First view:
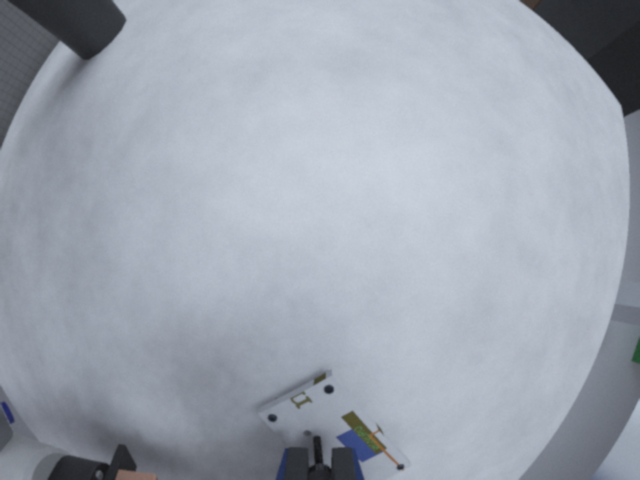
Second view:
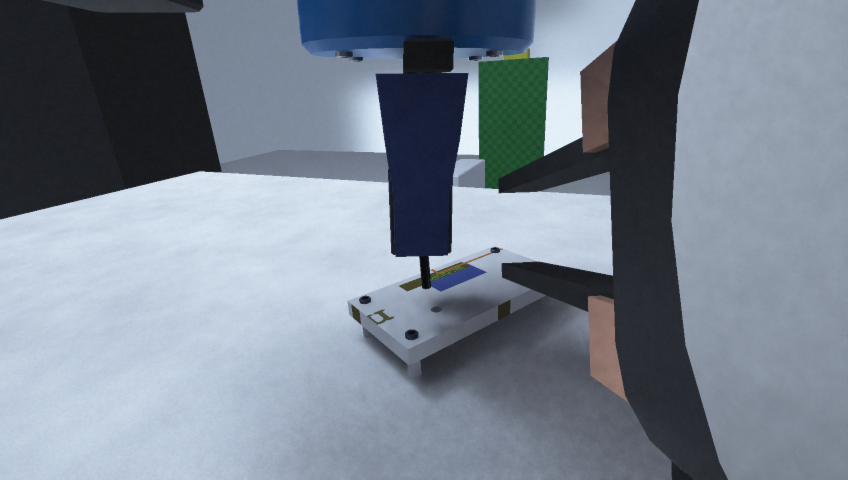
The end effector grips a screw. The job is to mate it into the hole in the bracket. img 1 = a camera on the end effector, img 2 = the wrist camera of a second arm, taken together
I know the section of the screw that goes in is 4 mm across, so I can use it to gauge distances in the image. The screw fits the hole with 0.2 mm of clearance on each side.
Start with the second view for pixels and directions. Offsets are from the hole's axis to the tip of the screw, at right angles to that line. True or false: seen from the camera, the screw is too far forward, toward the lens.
False
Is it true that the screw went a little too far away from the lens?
Yes
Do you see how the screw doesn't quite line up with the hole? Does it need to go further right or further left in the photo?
It needs to go further right.
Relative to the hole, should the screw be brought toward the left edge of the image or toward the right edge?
It should be brought toward the right edge.
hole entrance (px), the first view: (307, 433)
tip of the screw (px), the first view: (317, 437)
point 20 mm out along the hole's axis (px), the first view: (305, 458)
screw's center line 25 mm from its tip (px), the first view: (319, 472)
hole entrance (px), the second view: (436, 309)
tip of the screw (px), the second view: (426, 287)
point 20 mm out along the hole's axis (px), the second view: (434, 263)
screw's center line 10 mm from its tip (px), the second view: (424, 264)
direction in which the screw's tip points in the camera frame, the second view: [0.08, 0.95, 0.31]
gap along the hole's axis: 7 mm
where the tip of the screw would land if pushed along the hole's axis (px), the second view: (427, 303)
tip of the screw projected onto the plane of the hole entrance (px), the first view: (317, 428)
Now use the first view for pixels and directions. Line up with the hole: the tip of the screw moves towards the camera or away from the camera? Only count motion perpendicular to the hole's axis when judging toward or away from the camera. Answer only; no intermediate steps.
away
